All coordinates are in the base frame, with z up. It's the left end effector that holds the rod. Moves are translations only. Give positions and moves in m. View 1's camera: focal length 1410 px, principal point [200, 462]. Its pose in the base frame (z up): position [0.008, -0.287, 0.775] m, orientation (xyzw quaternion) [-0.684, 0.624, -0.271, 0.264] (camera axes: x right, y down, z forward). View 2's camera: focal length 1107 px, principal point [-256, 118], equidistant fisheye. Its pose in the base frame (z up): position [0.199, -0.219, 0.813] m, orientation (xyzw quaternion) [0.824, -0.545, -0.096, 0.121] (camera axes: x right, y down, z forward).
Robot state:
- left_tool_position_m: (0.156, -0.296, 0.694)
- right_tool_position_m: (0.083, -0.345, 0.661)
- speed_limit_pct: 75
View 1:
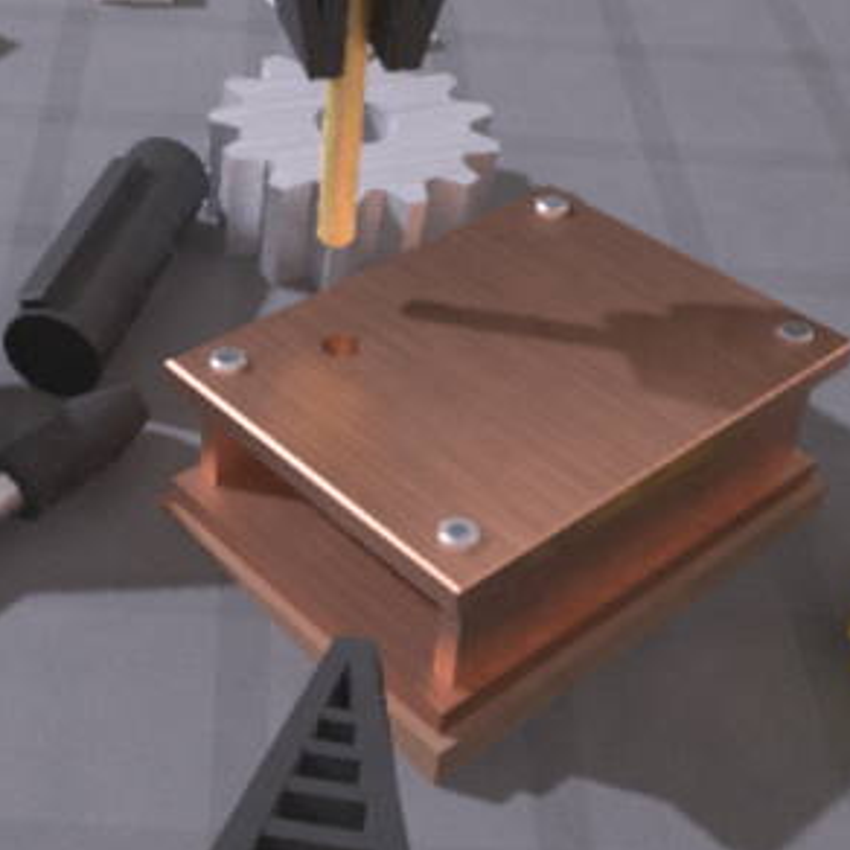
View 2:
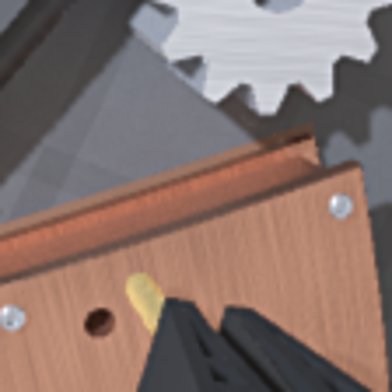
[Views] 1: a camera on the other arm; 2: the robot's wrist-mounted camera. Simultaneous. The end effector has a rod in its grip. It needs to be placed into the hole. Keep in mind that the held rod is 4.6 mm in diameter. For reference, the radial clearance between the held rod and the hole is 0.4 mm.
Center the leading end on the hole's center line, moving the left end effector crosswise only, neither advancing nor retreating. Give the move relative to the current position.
(-0.010, -0.001, 0.001)

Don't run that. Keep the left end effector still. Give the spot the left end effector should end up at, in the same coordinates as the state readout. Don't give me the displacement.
(0.156, -0.296, 0.694)
